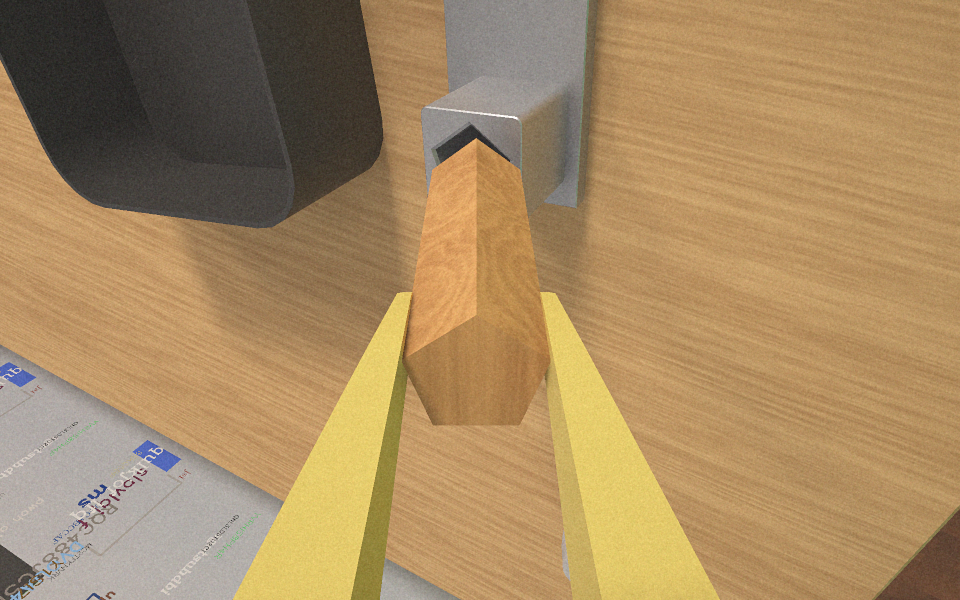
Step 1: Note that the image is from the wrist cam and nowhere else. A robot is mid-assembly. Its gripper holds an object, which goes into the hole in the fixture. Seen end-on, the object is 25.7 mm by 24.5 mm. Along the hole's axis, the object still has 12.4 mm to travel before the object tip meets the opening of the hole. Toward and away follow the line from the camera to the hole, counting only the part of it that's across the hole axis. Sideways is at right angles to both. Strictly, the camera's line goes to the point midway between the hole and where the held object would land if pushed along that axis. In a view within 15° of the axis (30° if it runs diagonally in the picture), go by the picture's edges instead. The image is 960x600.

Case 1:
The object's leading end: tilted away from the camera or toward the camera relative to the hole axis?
Away
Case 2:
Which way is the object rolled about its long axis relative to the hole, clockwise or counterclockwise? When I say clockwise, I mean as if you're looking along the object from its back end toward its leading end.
Clockwise
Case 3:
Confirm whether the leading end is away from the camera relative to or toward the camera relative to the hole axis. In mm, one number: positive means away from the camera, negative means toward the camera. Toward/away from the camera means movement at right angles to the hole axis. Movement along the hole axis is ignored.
-7.1
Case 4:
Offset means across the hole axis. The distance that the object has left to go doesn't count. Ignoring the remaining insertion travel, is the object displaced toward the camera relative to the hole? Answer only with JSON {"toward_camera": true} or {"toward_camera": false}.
{"toward_camera": true}
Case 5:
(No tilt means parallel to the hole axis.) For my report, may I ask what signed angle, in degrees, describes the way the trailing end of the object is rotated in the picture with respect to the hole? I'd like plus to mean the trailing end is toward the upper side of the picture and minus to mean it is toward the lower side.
-16.5°
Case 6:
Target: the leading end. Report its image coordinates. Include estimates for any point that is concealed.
(476, 183)
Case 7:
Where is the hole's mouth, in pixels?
(471, 168)
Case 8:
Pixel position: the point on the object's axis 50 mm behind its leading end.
(476, 265)
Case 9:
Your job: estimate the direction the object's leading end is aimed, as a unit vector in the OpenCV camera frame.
[0.00, -0.54, 0.84]
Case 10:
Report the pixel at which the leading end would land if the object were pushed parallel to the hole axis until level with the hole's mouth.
(494, 168)
